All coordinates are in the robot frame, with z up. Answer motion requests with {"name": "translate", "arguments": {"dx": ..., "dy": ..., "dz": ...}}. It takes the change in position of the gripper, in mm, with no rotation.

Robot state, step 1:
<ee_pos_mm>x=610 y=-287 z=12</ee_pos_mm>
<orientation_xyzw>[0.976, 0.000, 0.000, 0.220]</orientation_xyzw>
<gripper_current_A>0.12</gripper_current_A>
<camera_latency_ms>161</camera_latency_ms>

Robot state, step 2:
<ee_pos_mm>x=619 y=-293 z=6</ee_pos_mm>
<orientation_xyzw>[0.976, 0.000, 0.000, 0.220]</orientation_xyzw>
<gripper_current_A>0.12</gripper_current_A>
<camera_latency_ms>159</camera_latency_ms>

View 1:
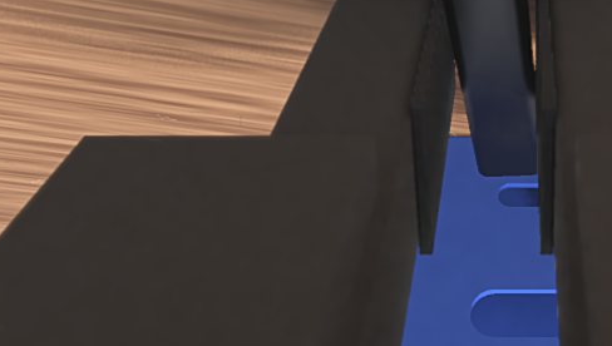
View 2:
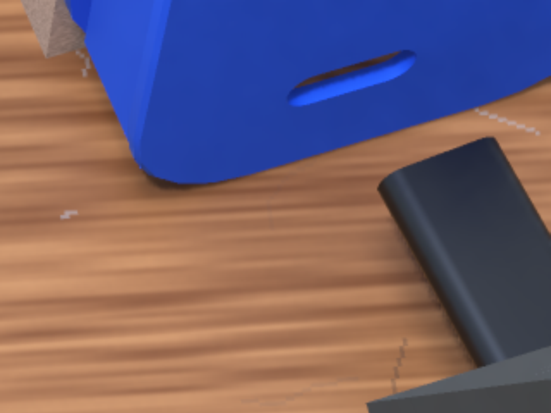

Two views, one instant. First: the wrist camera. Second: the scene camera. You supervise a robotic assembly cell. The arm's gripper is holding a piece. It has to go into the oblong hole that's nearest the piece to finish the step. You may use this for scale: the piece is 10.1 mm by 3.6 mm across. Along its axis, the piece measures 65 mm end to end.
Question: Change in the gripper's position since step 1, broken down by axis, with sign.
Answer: x=9 y=-6 z=-6
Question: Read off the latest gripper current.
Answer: 0.12 A
